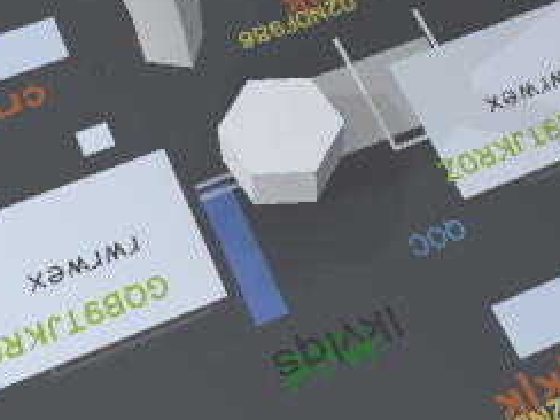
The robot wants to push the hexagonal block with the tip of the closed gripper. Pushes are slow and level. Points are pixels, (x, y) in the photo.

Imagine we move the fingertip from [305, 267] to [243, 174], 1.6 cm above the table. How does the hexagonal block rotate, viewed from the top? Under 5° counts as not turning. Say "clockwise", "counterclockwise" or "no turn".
clockwise
